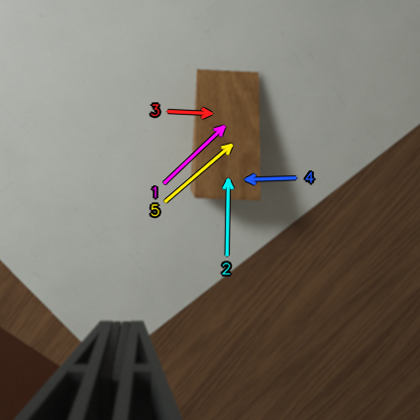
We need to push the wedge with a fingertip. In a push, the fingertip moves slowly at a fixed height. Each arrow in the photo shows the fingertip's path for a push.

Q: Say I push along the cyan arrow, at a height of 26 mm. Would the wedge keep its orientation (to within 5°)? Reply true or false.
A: true
